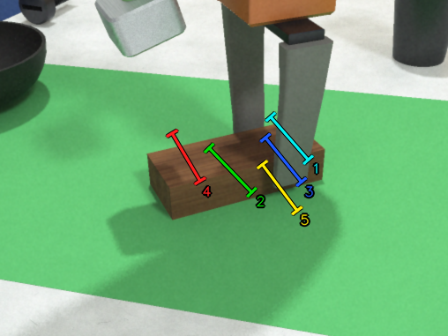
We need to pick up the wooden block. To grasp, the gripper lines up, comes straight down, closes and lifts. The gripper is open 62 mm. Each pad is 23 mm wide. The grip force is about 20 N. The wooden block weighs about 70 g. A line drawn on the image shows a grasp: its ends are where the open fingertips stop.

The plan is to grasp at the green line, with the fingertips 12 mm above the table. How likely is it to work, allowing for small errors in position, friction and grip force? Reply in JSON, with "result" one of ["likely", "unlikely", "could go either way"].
{"result": "likely"}
